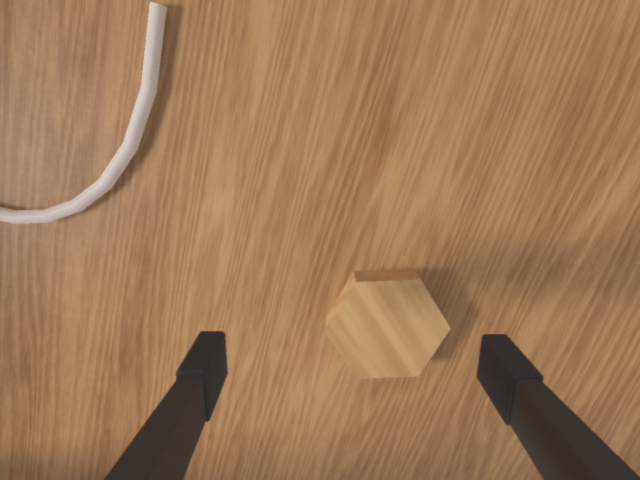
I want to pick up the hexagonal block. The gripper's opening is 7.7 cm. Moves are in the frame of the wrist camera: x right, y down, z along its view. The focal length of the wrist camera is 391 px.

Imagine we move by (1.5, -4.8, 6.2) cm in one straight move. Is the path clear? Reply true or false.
false

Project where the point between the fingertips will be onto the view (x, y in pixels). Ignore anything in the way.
(373, 212)

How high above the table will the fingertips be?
-1.3 cm
